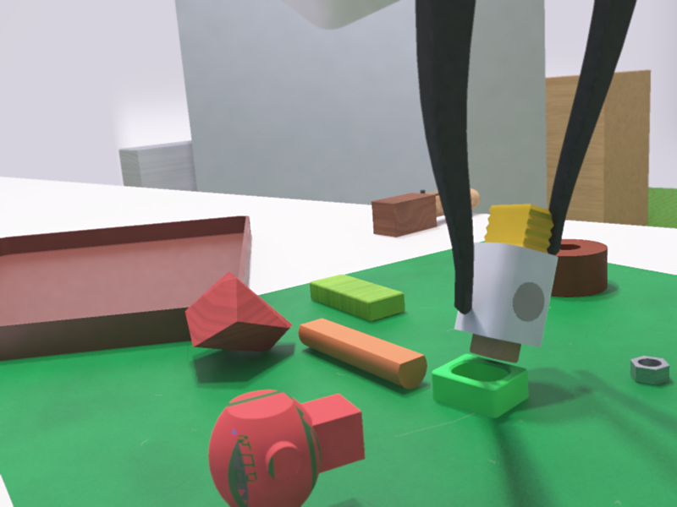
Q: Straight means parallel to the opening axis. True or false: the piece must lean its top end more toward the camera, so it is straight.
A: True

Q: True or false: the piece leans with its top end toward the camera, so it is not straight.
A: False

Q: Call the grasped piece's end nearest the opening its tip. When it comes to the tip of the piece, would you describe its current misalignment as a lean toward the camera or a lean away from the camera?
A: Toward

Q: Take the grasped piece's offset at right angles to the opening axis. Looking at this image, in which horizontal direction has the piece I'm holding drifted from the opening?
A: To the right.

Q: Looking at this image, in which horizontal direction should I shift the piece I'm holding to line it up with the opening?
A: To the left.

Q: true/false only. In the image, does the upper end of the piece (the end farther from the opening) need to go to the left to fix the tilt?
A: true

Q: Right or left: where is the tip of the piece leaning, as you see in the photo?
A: left

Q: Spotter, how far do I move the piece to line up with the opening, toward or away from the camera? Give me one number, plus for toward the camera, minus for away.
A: +3.6 mm

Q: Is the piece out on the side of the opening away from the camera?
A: Yes
